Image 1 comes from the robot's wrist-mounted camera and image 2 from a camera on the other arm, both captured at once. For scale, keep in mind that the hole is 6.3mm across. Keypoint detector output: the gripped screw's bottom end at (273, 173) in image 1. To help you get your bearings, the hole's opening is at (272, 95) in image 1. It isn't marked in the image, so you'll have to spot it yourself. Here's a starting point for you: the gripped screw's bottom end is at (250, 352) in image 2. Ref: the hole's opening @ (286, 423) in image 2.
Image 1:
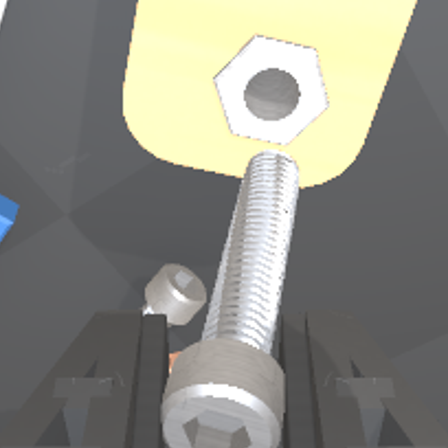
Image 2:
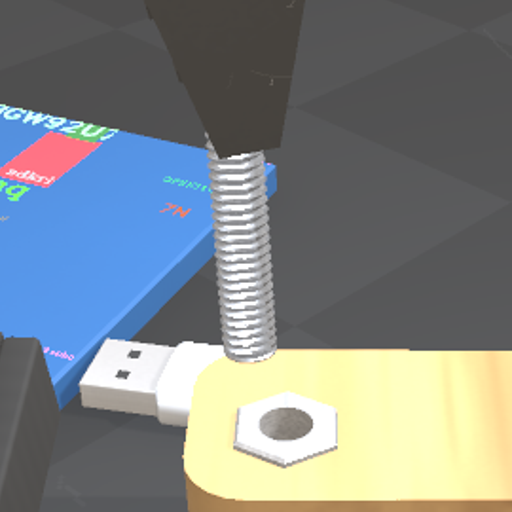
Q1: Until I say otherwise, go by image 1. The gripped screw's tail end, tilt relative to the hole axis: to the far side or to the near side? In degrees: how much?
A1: near side, 1°
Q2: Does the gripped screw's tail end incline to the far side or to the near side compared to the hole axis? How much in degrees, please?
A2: near side, 1°
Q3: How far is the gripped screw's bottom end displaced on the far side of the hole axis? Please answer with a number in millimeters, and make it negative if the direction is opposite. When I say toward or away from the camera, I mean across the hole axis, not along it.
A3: 3.6
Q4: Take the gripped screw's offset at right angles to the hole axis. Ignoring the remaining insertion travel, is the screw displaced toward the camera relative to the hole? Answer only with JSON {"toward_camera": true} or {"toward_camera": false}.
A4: {"toward_camera": false}
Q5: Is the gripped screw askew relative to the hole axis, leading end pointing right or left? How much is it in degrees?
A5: right, 8°
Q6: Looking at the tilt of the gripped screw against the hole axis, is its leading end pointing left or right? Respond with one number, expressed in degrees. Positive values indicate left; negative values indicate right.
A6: -8
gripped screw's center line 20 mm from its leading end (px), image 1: (248, 286)
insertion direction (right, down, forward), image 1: [0.00, -0.67, 0.74]
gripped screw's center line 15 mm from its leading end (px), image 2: (240, 224)
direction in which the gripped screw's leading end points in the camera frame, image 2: [0.01, 0.87, 0.50]
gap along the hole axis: 10.6 mm
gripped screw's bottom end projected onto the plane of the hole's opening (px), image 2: (254, 427)
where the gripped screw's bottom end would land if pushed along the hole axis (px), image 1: (269, 125)
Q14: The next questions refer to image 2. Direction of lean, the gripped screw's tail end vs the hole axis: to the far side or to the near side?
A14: far side
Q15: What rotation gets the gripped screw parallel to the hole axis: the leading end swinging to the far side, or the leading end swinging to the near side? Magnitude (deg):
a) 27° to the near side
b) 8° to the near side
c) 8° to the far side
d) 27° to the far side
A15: c
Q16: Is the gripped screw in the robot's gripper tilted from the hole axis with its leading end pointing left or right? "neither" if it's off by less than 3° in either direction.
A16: neither
